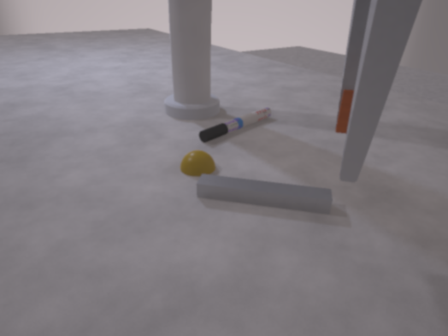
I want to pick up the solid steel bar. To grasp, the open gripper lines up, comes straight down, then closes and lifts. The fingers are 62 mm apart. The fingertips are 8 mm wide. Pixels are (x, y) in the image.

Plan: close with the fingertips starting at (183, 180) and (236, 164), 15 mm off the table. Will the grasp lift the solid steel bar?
No
